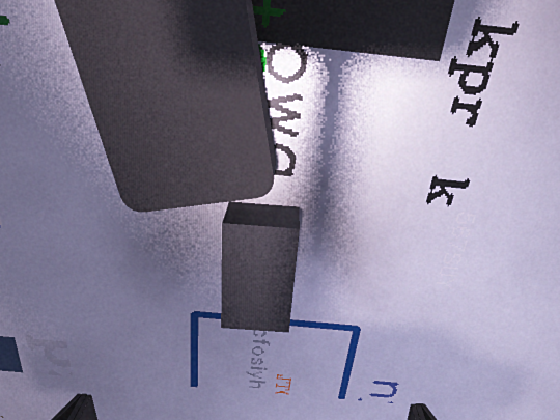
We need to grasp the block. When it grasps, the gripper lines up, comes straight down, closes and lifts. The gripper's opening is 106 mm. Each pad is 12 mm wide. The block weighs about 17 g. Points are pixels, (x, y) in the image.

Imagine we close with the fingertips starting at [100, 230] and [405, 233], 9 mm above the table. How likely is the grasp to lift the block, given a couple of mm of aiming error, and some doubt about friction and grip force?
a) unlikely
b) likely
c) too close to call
b
